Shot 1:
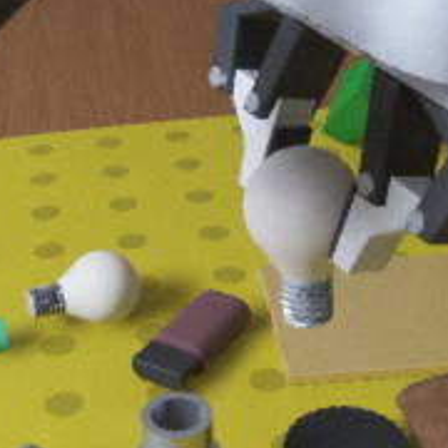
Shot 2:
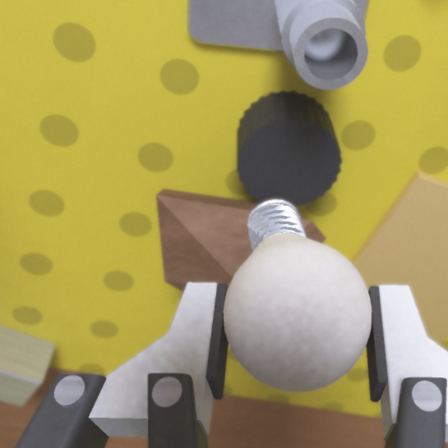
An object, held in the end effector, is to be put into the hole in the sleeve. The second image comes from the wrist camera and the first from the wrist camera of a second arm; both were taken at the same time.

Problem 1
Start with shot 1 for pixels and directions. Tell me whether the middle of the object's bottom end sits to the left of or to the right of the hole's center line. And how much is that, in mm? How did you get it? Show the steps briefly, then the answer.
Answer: Leading end at [308, 316], hole at [177, 414]
Gap along the axis ≈ 28.1 mm
Pushed straight in, it lands at [303, 411]
Its miss has a component of 126.8 px to the right
Scale that way ≈ 4.05 px/mm
Offset = 126.8 / 4.05 = 31.3 mm
So: right, 31.3 mm

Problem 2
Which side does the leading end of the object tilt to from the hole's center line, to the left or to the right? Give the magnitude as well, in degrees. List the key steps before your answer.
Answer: Leading end at [308, 316]
30 mm back along its center line: [303, 196]
If it were straight, that would be at [313, 200]
The difference has a component of 9.3 px to the left
At about 4.61 px/mm, that's 9.3 / 4.61 = 2.0 mm
Its back end leans asin(2.0 / 30) = 4° that way, so its leading end points to the right
So: right, 4°

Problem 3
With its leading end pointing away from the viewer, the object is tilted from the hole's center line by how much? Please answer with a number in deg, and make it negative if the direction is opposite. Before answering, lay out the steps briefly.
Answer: If it were straight, the object would be seen about 56° from end-on
It's seen about 61° from end-on
Its back end leans 61 - 56 = 5° away from the viewer, so its leading end points toward the viewer
So: -5
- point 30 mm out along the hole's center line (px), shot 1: [172, 312]
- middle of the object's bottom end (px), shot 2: [273, 219]
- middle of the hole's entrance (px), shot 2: [331, 55]
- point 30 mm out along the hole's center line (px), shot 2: [353, 112]
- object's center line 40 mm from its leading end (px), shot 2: [312, 371]
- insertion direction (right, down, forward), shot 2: [-0.08, -0.58, 0.81]
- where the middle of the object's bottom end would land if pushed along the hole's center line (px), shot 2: [267, 153]

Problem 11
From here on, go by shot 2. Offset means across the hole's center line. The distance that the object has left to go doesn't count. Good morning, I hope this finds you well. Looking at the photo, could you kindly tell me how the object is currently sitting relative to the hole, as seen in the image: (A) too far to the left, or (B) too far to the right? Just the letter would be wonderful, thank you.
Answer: A

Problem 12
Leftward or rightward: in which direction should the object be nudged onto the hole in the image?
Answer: Rightward

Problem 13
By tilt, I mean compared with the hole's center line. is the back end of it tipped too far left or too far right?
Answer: right
